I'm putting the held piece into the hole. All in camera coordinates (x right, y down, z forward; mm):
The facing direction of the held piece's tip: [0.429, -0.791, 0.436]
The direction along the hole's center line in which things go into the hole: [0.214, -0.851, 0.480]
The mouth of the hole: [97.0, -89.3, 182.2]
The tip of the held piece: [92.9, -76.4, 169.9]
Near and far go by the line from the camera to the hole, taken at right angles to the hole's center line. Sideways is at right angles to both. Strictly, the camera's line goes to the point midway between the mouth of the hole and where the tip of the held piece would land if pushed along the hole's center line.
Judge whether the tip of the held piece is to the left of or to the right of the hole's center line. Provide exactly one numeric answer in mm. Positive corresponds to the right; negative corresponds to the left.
1.8
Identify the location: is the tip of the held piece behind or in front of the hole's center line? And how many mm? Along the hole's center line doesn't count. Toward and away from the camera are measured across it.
In front, 4.0 mm
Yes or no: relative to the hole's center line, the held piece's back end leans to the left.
Yes
